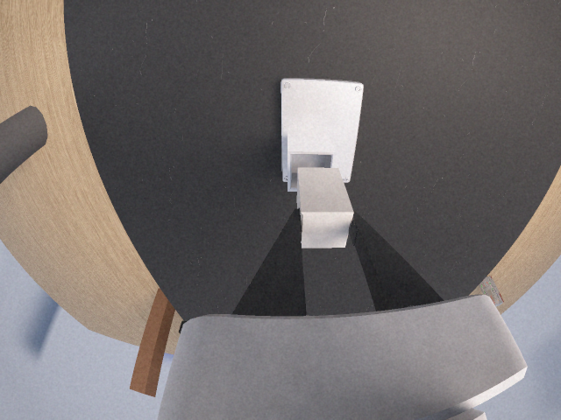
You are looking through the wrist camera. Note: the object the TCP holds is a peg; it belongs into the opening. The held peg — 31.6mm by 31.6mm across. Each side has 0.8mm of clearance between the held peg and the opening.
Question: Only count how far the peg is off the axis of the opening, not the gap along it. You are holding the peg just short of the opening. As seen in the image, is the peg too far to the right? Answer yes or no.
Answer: Yes
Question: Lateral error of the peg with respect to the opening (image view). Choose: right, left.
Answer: Right
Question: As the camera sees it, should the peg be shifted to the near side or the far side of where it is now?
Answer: the near side
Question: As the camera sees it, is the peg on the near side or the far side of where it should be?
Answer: the far side
